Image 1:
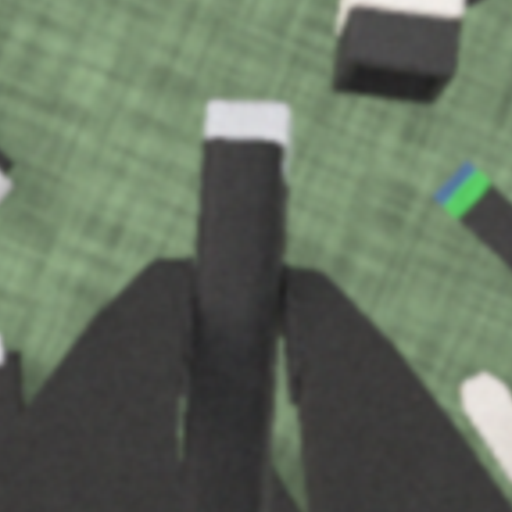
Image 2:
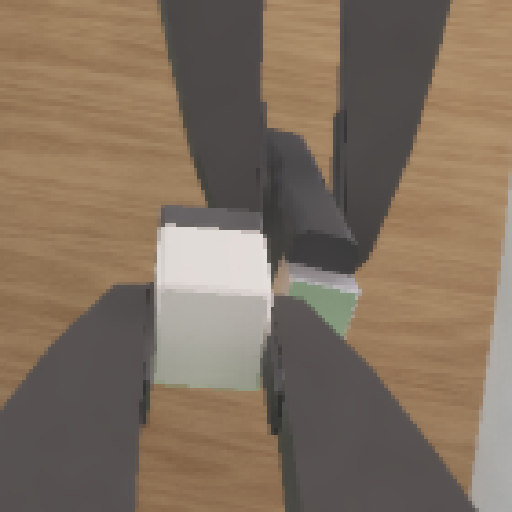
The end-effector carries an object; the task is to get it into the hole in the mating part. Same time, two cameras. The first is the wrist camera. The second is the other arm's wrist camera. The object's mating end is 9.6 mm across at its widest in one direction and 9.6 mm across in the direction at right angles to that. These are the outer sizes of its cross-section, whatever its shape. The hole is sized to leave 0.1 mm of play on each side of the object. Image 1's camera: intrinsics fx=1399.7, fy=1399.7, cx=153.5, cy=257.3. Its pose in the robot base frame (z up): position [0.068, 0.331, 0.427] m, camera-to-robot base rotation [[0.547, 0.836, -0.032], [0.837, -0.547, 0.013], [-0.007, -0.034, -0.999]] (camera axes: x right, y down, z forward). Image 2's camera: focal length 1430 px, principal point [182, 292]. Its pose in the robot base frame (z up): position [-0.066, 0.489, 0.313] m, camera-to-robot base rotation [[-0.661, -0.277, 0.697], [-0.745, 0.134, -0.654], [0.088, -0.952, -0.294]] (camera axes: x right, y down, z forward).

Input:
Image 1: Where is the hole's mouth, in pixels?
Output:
[391, 84]
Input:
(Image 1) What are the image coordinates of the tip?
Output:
[251, 111]
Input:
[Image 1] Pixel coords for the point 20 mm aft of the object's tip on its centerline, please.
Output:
[240, 272]
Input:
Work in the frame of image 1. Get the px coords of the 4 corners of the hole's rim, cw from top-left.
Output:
[356, 65], [442, 77], [424, 101], [343, 91]
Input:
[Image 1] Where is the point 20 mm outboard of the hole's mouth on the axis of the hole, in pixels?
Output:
[373, 251]
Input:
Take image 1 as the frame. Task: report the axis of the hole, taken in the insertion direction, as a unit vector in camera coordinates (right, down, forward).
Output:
[0.13, -0.98, 0.18]
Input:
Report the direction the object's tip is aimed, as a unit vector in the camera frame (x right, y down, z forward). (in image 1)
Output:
[0.08, -0.99, 0.13]
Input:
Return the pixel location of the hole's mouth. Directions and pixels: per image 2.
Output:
[206, 253]
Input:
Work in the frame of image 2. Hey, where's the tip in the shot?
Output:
[315, 317]
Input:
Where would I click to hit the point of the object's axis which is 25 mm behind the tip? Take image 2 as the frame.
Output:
[290, 249]
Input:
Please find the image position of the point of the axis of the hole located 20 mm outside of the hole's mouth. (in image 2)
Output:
[204, 195]
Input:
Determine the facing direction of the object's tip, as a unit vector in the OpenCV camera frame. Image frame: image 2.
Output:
[0.06, 0.39, -0.92]
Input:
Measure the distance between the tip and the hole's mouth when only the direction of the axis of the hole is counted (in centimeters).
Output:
0.27 cm
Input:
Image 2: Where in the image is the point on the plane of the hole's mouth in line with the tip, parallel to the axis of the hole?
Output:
[317, 327]
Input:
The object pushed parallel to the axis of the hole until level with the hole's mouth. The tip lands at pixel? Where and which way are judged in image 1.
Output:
[254, 90]
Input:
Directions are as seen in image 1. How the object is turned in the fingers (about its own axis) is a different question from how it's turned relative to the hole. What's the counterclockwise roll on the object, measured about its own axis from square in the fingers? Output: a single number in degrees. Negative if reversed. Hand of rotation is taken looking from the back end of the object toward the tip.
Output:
10
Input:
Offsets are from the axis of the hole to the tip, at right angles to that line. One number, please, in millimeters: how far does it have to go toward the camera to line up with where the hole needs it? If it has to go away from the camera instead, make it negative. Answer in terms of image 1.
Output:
+7.7 mm
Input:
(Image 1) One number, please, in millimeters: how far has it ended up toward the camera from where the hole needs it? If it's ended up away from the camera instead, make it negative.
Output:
-7.7 mm
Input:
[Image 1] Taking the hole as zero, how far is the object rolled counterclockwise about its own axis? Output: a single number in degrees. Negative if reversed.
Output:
10
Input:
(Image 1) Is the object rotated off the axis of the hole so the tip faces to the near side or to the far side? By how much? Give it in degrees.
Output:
Near side, 3°
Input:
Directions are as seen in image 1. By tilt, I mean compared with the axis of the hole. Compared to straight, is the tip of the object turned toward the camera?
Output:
Yes
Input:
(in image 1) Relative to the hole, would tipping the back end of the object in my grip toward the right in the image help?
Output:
No
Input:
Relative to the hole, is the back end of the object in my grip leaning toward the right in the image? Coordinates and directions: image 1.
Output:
Yes
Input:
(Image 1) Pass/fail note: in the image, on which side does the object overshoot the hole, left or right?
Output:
Left
